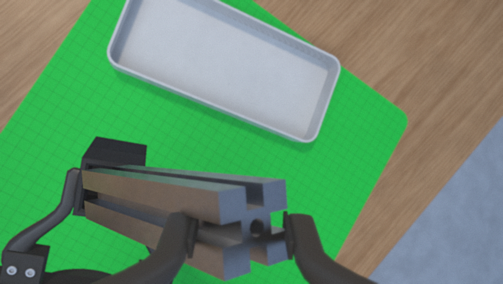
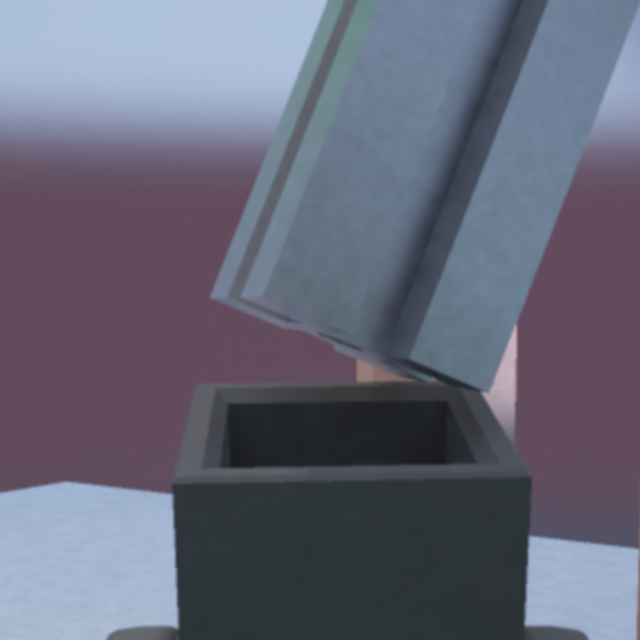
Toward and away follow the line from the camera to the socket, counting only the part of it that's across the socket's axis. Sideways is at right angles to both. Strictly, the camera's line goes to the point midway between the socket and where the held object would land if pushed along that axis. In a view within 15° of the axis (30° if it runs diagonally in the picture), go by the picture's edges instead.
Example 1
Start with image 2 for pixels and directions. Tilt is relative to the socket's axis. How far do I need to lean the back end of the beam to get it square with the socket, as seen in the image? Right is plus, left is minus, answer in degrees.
-21°
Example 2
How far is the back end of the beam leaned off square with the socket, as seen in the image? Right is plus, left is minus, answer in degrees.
21°
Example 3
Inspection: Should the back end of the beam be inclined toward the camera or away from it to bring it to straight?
The back end should be inclined 18° toward the camera.
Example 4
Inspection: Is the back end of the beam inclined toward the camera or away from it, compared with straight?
The back end is inclined 18° away from the camera.
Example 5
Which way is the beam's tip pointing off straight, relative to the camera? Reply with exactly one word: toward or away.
toward
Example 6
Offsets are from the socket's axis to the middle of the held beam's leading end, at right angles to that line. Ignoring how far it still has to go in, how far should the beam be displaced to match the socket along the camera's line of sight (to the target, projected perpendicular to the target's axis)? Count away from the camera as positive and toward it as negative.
-2.5 mm
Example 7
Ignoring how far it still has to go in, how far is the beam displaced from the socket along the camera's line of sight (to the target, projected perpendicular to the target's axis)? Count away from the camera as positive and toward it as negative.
+2.5 mm
